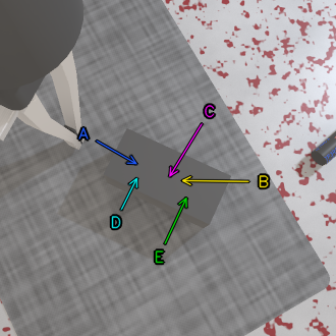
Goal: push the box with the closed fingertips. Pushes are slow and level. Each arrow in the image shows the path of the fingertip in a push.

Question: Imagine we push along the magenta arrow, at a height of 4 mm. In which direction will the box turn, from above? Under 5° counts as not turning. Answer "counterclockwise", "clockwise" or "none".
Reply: none

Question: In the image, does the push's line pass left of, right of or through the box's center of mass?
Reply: Through it

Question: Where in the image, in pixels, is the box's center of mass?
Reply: (166, 179)

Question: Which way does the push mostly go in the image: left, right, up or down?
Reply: down
